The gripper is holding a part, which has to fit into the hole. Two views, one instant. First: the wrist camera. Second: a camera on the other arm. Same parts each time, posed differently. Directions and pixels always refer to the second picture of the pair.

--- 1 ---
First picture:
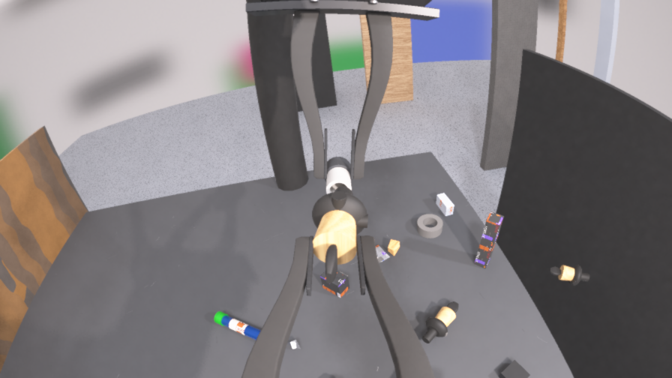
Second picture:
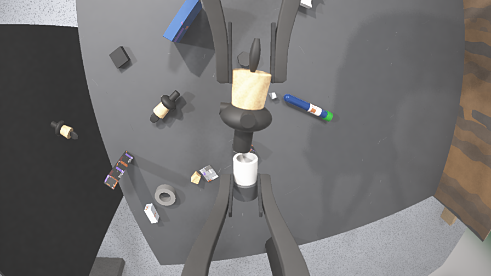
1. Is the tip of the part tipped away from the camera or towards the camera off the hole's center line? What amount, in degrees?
0 degrees
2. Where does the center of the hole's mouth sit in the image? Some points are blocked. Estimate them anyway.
[245, 158]
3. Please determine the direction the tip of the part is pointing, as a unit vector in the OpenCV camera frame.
[-0.13, 0.90, 0.42]

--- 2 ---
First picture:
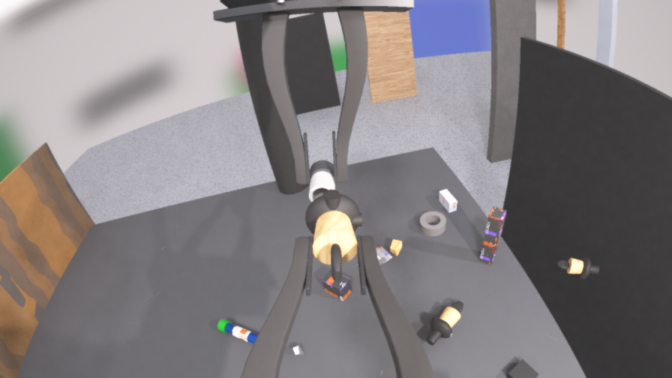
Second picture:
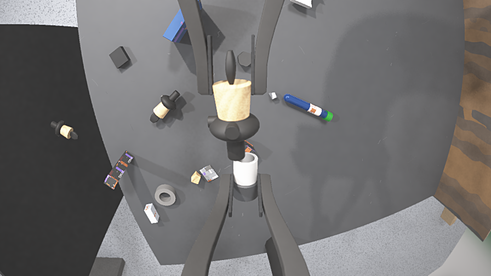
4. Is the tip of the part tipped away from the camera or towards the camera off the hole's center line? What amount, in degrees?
3 degrees away
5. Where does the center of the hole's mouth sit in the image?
[245, 158]
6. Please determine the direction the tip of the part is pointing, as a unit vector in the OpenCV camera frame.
[0.04, 0.88, 0.47]
